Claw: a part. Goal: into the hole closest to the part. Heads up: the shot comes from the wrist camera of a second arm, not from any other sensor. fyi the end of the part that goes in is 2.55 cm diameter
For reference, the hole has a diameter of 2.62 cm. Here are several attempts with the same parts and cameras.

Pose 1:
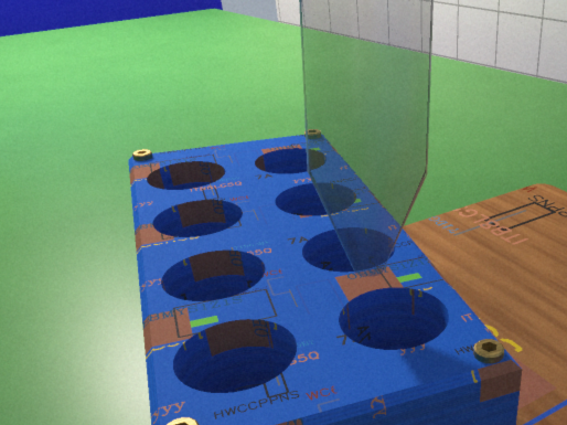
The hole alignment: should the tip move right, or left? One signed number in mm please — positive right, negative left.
5.4

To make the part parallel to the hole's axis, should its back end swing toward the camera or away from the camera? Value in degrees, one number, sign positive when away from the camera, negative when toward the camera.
-10

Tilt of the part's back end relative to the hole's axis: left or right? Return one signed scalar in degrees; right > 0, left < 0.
3

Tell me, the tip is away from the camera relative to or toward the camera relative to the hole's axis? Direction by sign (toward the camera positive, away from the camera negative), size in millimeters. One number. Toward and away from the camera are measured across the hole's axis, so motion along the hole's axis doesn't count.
-2.1

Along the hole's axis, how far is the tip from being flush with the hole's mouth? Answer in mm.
11.4 mm

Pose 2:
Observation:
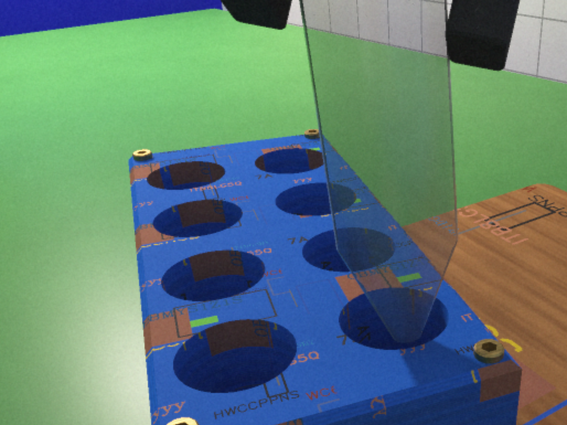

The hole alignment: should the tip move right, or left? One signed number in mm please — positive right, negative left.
-2.8

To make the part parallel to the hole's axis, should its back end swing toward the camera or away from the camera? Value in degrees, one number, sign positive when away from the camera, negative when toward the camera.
-7

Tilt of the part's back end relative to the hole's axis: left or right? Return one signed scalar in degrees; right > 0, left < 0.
-3

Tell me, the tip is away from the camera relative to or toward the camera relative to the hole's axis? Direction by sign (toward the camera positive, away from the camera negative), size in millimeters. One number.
8.8

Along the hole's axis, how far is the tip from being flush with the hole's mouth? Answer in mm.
0.6 mm

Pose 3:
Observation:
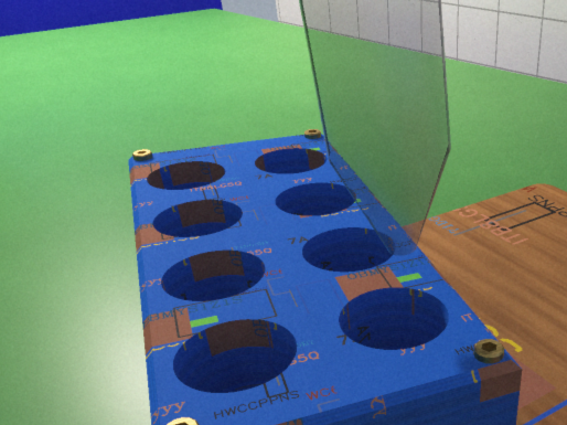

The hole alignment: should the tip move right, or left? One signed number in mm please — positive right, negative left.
-2.5

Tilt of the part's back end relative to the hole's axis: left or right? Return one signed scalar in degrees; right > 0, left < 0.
-5

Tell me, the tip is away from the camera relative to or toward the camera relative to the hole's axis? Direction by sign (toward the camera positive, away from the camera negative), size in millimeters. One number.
-3.9

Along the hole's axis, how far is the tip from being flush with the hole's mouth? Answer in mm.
16.0 mm

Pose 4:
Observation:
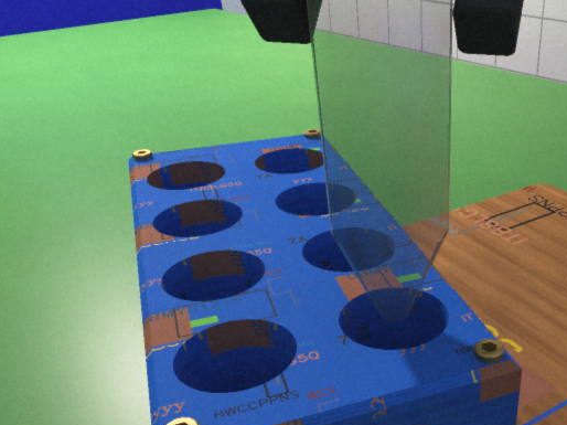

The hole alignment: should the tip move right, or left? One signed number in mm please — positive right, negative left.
0.0

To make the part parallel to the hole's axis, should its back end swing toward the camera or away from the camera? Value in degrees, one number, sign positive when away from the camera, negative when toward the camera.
0

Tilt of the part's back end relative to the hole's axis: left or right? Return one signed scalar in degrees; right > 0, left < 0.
0

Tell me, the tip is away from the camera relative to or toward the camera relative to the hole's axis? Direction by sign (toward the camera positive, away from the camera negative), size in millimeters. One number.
0.2

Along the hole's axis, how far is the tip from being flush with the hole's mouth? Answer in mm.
0.9 mm

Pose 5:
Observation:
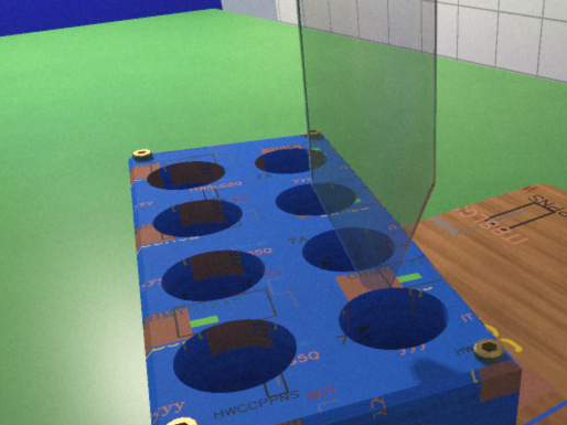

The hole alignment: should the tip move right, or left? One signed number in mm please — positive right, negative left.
3.4

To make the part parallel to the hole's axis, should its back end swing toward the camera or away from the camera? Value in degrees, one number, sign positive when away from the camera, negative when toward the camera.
-9

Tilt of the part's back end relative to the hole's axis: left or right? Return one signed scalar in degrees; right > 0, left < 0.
1

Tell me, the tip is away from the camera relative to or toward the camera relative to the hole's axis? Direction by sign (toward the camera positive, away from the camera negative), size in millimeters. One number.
3.8

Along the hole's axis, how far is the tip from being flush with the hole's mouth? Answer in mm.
11.4 mm

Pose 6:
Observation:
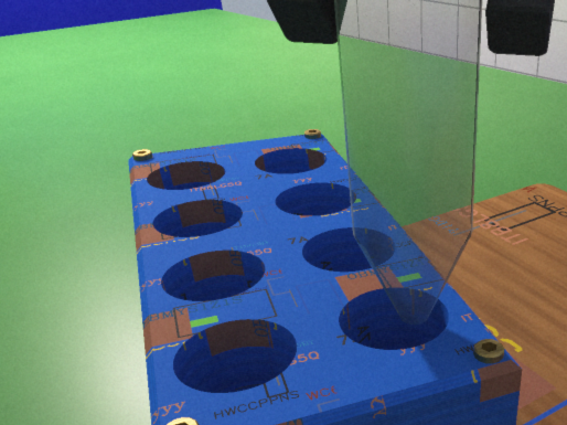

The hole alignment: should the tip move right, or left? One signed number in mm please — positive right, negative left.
-4.8

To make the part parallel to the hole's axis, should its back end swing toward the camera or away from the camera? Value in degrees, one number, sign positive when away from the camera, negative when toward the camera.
0

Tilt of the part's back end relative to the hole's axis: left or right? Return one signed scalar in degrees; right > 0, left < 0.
0

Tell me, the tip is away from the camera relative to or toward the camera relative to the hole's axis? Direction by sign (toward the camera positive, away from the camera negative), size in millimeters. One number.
2.4

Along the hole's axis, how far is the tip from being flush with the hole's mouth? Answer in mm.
1.3 mm

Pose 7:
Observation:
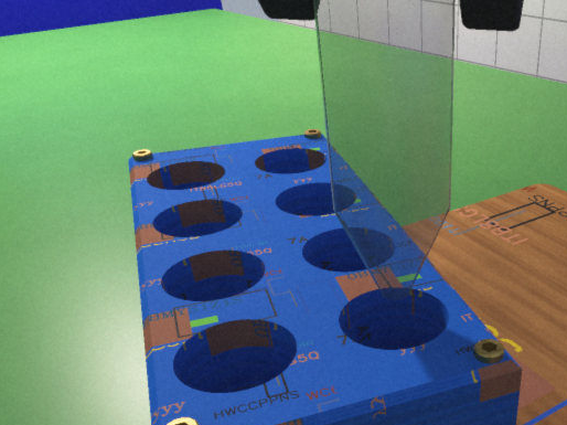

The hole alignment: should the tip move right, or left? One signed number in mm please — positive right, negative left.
-0.6

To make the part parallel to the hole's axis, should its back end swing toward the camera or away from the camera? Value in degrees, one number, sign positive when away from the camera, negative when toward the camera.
0

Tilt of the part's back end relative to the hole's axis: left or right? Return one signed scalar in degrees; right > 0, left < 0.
0

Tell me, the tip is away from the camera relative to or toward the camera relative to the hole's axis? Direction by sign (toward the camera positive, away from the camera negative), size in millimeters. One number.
-3.4

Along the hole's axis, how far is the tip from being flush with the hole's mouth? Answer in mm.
4.3 mm

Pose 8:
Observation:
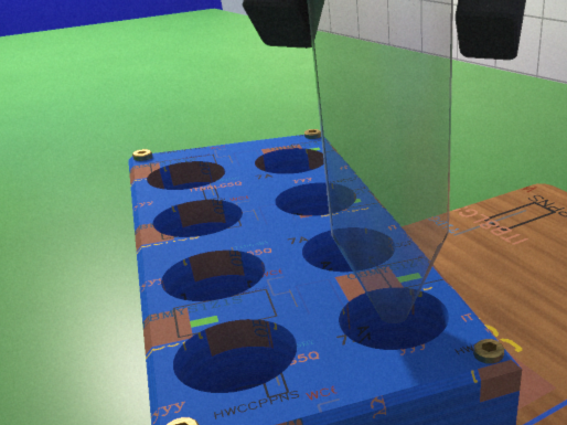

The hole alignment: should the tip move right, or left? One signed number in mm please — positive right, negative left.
0.0

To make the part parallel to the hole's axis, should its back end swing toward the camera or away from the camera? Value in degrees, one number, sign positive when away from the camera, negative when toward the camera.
0

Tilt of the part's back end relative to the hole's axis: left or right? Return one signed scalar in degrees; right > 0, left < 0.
0

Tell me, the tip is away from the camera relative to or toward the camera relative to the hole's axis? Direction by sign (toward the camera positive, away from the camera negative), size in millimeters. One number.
0.0

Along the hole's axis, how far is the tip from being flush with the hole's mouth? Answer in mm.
0.2 mm
